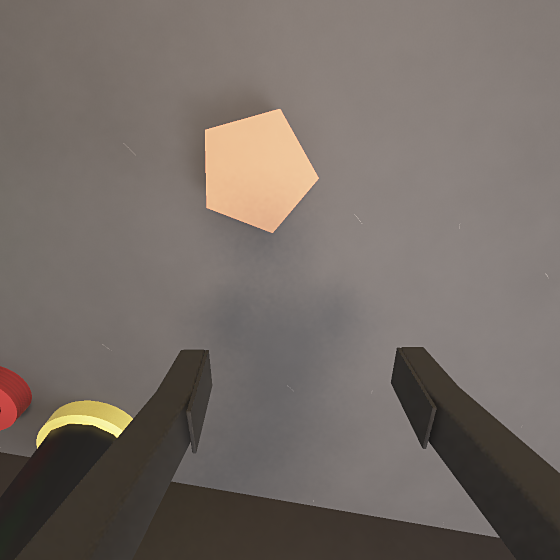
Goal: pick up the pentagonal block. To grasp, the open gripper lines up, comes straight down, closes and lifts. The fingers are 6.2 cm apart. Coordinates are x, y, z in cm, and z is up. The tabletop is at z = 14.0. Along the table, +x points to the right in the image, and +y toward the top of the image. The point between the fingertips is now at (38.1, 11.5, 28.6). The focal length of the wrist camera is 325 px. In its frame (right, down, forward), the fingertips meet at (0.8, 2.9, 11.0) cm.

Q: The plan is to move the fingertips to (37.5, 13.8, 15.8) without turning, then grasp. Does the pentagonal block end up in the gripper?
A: No.

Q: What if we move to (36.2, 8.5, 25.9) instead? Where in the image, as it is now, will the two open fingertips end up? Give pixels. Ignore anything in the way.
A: (184, 384) and (322, 382)

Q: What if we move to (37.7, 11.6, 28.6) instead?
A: (199, 366) and (382, 363)
